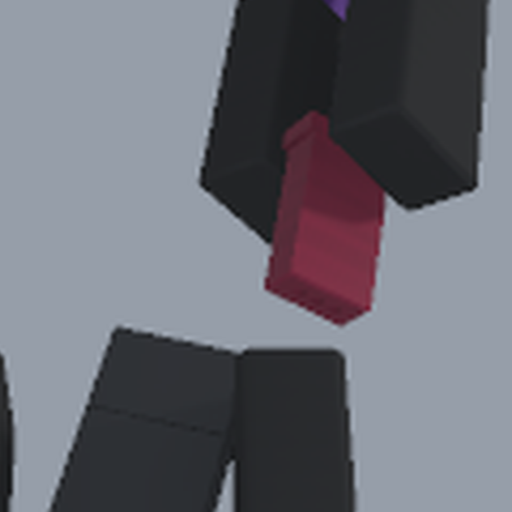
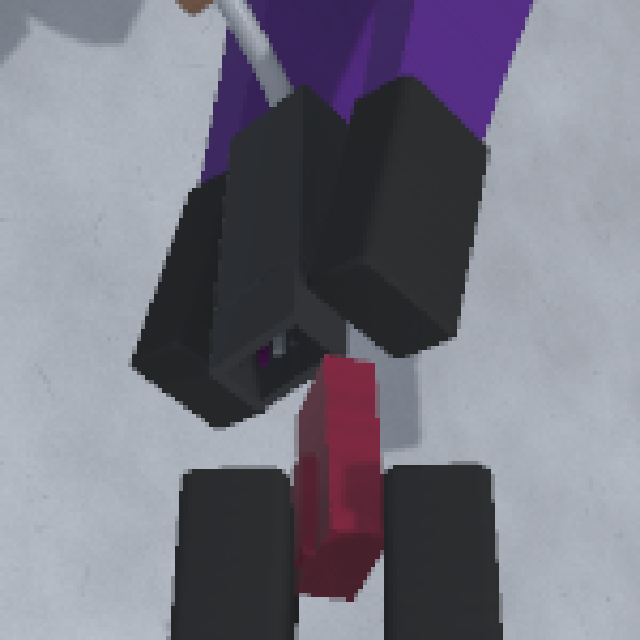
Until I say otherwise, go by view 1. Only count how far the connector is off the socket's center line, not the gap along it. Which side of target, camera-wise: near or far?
Far.
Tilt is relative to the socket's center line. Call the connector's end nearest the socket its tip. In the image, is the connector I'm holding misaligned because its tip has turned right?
Yes
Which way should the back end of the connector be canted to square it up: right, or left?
It should be canted right.
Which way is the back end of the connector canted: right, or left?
It's canted left.
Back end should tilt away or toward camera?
away
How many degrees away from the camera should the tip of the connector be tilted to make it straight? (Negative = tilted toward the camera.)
-6°
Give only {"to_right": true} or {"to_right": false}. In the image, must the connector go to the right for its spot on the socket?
{"to_right": false}
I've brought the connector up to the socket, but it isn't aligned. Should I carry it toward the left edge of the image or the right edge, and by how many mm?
The left edge, 10 mm
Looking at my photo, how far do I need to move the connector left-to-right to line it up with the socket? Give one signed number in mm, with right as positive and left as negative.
-10 mm
